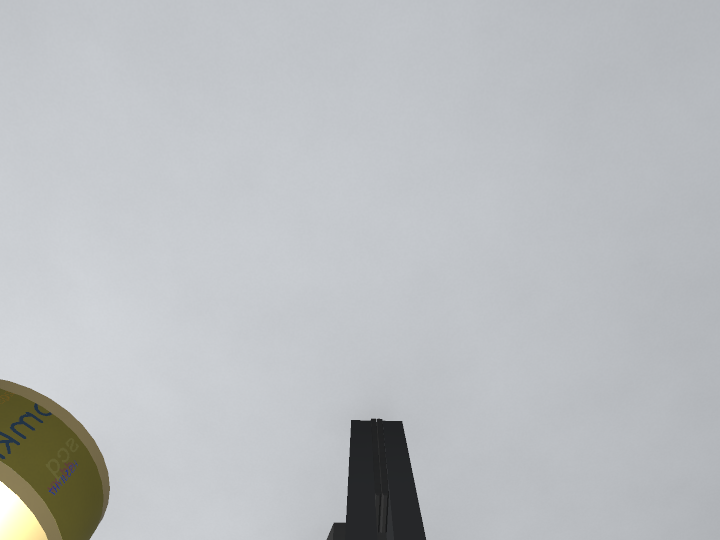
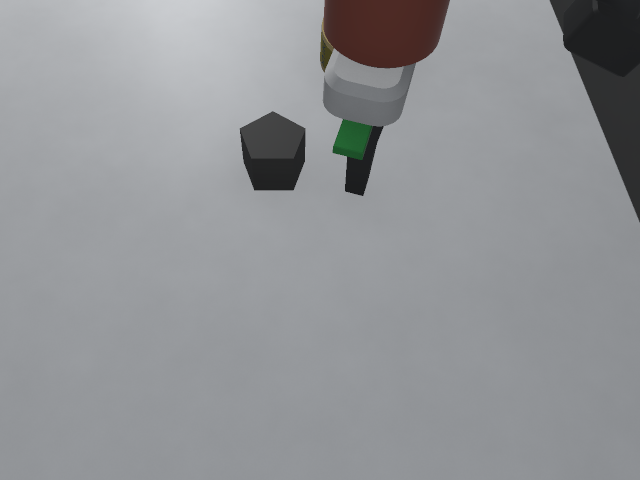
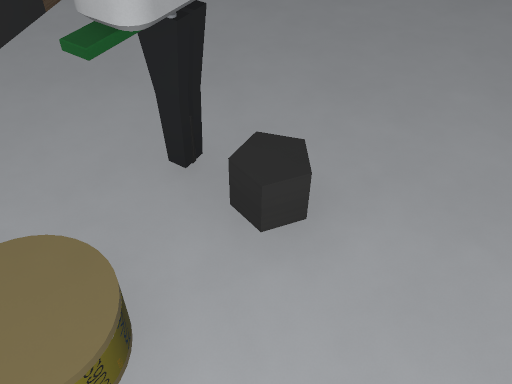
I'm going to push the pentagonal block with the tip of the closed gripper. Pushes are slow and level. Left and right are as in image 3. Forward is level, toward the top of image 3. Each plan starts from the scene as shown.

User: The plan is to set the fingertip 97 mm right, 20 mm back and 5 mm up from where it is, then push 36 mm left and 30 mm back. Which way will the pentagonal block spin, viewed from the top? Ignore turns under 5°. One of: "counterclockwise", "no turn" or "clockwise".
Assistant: clockwise

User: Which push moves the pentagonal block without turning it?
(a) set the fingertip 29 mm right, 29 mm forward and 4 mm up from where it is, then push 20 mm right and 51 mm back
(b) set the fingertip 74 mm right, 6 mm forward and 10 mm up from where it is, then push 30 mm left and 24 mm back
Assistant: (a)

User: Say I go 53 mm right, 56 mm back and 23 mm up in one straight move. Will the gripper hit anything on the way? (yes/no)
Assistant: yes

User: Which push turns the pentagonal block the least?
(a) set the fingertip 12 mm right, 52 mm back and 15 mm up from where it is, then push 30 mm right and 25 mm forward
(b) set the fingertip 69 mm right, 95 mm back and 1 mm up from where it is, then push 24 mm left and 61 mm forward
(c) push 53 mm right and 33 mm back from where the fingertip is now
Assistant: (c)

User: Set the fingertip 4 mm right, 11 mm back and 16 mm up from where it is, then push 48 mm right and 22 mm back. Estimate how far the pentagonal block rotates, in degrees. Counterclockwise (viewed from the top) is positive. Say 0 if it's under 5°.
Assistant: 0

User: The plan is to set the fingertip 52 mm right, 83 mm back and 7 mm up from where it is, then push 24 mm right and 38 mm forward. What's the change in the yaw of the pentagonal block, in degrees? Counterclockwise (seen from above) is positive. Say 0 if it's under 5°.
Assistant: 28
